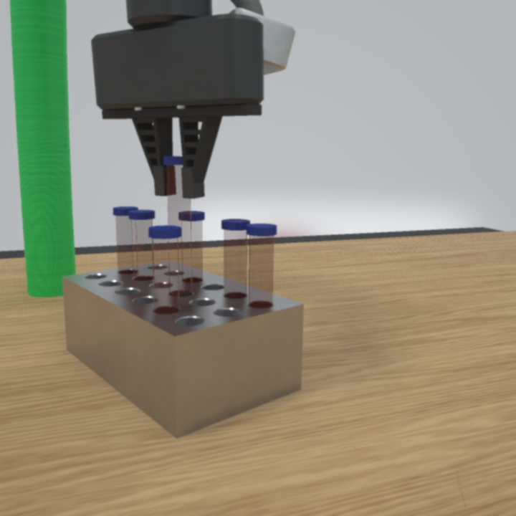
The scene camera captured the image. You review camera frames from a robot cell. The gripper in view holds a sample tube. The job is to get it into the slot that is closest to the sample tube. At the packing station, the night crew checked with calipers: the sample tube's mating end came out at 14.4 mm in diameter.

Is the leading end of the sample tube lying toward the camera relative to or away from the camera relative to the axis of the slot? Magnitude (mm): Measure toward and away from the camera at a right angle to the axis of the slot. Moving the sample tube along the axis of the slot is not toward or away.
Can't tell exactly from this view: probably between 3.0 mm toward and 8.0 mm away. A closer look or another angle would help.

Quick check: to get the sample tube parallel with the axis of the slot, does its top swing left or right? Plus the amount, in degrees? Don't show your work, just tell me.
0 degrees

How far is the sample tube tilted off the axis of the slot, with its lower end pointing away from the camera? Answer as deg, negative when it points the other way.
0
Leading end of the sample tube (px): [180, 293]
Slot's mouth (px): [180, 293]
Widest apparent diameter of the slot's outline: 24 px
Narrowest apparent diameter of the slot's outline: 6 px
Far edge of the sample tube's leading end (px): [180, 290]
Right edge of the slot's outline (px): [192, 293]
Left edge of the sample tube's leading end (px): [170, 293]
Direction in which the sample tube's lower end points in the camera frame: [-0.01, 0.98, 0.20]
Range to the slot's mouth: 34.1 cm

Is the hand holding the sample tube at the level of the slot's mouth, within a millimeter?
Yes
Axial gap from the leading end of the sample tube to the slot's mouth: 0.2 mm
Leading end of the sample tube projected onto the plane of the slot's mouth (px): [180, 293]
